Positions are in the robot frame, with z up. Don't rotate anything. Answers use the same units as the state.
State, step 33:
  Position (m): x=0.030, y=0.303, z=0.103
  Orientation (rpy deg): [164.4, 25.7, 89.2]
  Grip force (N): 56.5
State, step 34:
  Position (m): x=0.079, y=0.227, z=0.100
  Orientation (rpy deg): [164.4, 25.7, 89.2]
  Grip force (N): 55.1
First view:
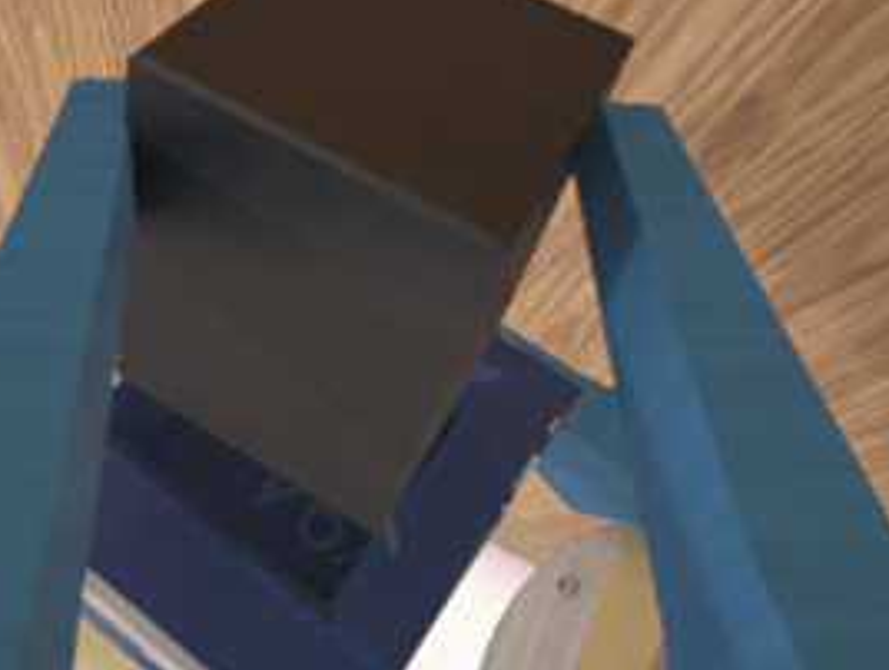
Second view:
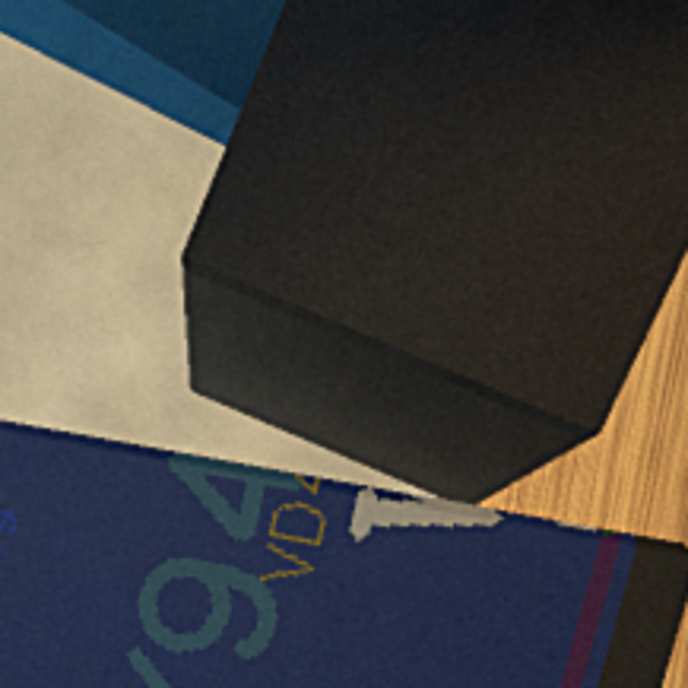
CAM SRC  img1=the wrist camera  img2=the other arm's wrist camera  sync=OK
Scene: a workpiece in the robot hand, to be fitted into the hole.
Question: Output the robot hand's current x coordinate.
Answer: 0.079
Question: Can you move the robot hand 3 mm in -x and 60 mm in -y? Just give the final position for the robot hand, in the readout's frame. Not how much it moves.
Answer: x=0.076, y=0.167, z=0.100
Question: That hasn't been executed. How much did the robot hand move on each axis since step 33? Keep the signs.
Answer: x=0.049, y=-0.076, z=-0.003
